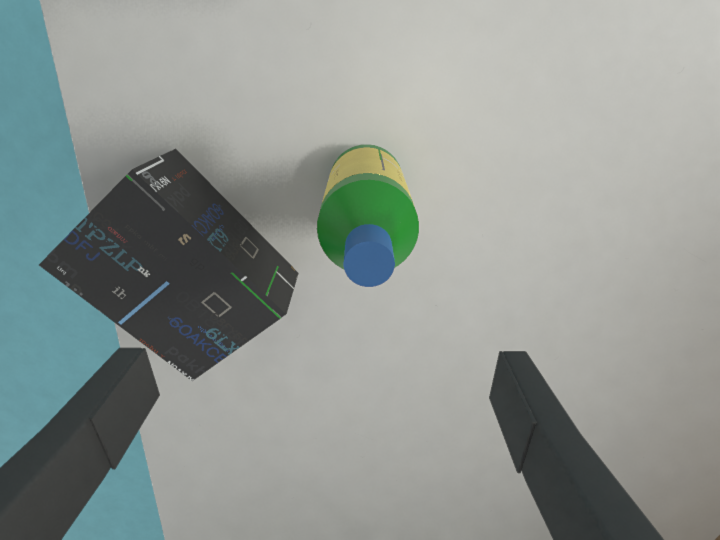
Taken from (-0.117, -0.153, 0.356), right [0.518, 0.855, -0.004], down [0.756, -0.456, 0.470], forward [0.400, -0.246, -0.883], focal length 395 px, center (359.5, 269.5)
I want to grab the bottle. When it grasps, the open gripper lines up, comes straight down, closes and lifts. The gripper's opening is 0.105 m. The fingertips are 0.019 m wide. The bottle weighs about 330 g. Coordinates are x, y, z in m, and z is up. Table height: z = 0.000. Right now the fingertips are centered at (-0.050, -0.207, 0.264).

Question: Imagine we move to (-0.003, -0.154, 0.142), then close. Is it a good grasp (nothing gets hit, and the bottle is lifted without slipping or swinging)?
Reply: No

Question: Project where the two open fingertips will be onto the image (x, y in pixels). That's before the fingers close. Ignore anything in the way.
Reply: (370, 246) and (547, 247)

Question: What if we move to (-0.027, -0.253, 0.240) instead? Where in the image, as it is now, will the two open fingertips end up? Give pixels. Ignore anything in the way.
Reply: (141, 409) and (394, 411)

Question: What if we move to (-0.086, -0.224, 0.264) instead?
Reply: (16, 310) and (388, 314)

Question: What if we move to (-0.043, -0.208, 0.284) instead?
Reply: (132, 439) and (520, 443)

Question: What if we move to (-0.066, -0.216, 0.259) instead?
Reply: (101, 337) and (441, 340)
